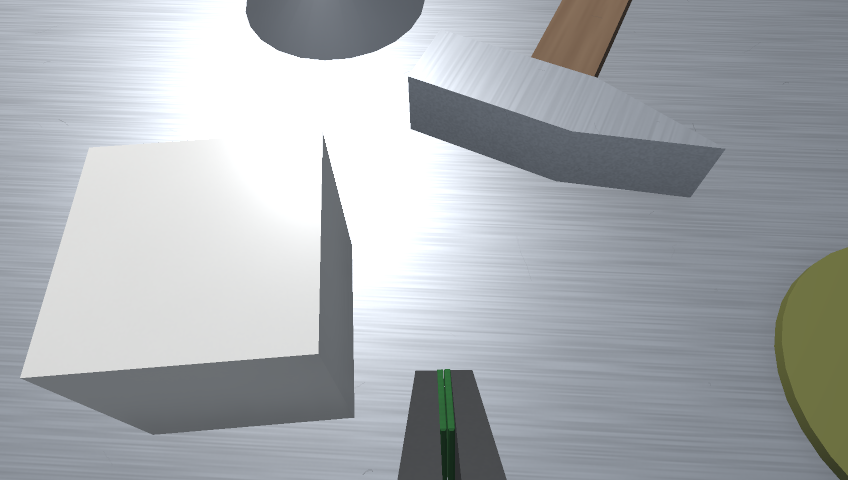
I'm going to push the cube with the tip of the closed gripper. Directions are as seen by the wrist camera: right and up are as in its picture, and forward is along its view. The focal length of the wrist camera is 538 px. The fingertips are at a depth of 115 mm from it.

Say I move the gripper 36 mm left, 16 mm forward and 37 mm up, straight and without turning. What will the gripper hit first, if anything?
The cube

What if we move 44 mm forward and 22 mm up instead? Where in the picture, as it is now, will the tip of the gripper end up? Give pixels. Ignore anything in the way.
[438, 280]
